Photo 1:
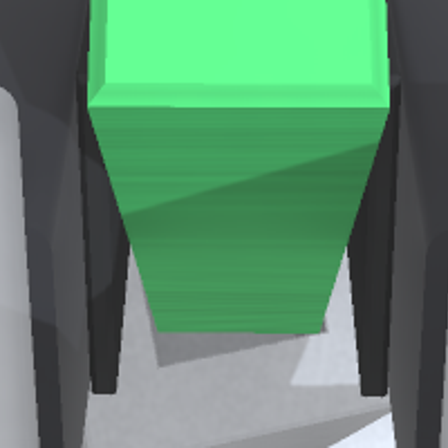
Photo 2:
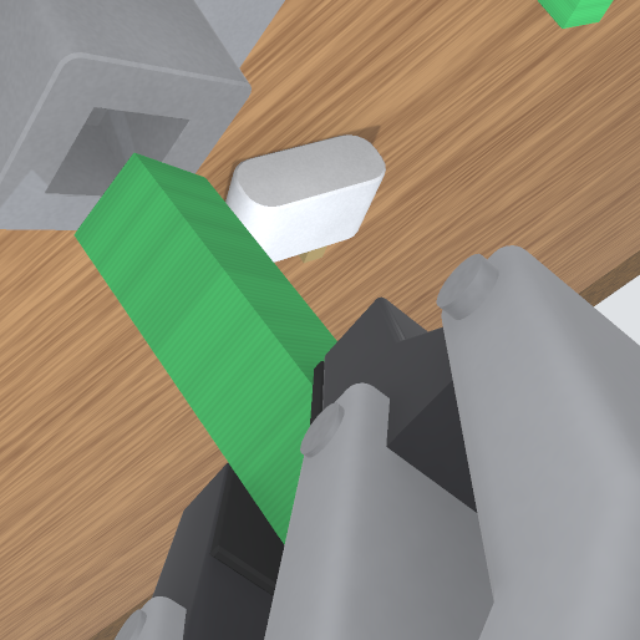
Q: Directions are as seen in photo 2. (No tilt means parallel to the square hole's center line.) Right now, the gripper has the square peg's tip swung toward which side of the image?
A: Left
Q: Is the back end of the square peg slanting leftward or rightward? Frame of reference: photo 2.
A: It slants rightward.
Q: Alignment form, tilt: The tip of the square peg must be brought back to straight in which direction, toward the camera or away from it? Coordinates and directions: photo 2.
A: The tip must be brought back 5° toward the camera.
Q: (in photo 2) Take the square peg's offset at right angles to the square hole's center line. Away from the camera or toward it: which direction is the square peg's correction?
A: Away from the camera.
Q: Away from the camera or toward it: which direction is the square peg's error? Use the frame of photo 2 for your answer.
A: Toward the camera.
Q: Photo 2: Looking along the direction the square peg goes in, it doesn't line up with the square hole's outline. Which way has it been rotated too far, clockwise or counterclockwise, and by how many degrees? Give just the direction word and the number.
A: clockwise 13
